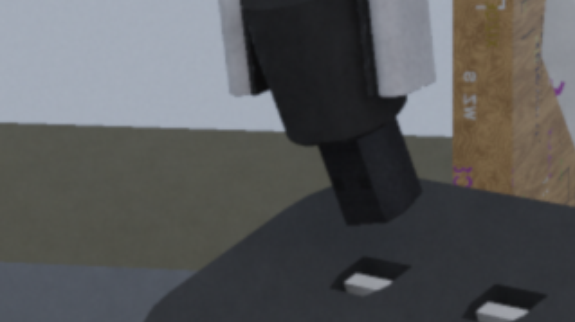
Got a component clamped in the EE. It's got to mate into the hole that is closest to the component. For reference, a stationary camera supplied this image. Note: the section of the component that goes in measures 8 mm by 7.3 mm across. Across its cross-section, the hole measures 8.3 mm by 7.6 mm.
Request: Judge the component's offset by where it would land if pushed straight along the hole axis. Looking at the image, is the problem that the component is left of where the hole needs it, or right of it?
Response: It's right of it.

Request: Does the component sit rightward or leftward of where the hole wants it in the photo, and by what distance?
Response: Rightward, 3.8 mm

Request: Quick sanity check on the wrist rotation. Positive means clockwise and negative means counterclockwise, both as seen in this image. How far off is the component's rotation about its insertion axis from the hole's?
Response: -15°

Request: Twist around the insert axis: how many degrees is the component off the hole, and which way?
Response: 15°, counterclockwise

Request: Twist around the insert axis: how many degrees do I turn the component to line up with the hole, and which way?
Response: 15°, clockwise

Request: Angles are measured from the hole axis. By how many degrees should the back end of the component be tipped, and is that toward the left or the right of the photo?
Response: 3°, toward the right.

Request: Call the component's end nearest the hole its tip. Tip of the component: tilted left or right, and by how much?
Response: Right by 3°

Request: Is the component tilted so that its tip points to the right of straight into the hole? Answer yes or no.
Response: yes

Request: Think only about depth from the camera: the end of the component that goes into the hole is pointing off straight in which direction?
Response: Toward the camera
